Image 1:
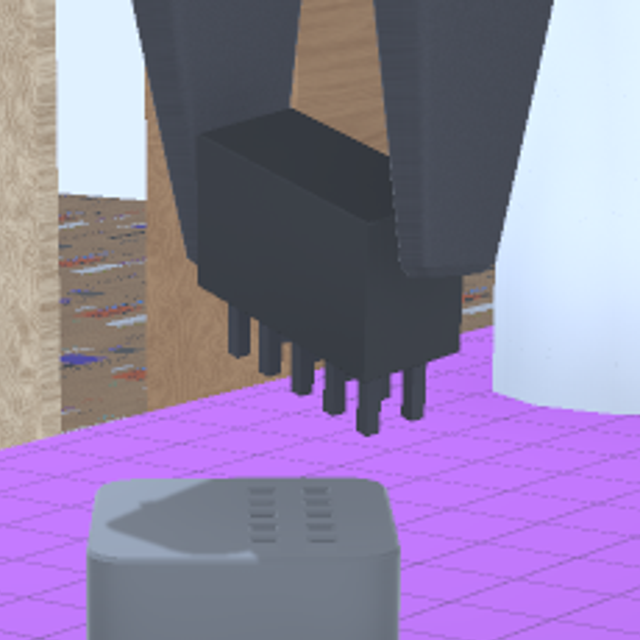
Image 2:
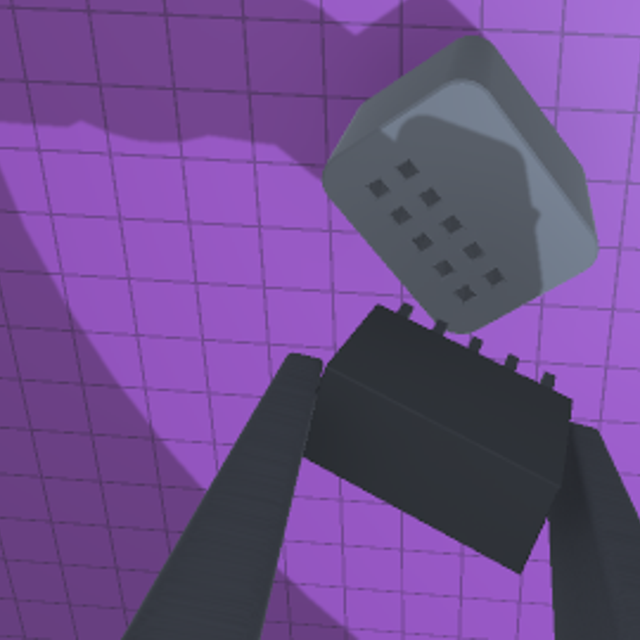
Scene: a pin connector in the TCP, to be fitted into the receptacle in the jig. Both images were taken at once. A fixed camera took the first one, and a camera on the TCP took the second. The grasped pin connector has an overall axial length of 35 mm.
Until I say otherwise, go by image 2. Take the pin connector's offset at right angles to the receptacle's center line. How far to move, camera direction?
19.0 mm toward the camera.

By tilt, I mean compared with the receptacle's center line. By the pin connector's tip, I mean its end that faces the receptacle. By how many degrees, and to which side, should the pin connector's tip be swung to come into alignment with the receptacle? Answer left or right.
10.6 degrees, left

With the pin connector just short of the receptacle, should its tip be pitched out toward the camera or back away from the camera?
Out toward the camera

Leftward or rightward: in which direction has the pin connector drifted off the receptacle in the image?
Rightward

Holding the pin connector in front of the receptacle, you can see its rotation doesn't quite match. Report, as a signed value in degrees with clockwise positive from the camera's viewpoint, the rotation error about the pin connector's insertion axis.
-34.8 degrees
